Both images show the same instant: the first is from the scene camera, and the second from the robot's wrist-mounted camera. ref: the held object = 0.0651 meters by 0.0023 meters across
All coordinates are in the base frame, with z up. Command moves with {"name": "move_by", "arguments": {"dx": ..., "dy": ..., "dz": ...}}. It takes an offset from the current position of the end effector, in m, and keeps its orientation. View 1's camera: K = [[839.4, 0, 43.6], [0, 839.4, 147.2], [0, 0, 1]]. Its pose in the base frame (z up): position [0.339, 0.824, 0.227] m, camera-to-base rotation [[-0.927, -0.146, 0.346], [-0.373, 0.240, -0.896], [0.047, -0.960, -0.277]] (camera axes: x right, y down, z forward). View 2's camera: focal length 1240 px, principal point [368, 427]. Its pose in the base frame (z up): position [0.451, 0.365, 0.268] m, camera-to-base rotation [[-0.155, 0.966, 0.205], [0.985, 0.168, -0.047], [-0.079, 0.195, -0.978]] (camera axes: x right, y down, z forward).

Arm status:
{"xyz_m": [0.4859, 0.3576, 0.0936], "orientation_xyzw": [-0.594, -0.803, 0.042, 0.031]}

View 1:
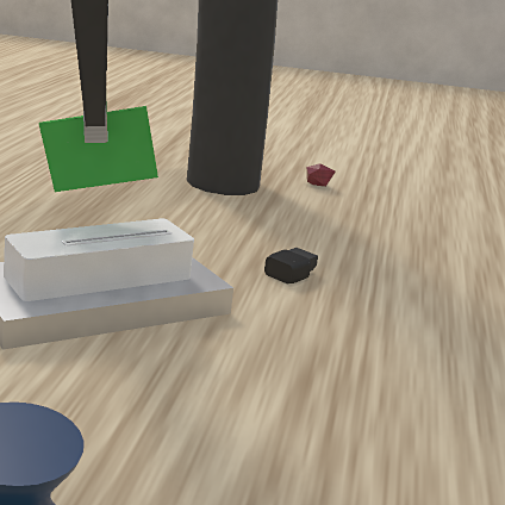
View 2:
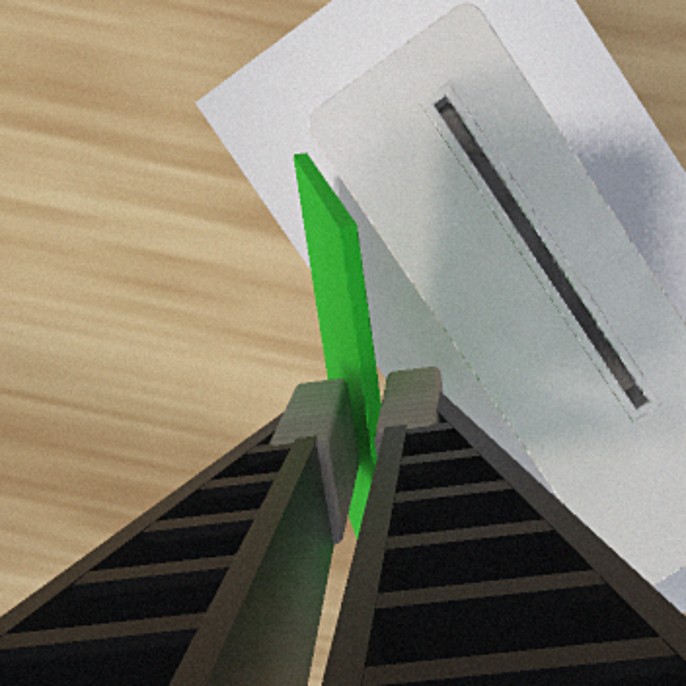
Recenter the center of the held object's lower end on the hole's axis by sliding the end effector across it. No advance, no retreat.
{"name": "move_by", "arguments": {"dx": -0.0197, "dy": 0.0337, "dz": 0.0000}}

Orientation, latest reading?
[-0.594, -0.803, 0.042, 0.031]
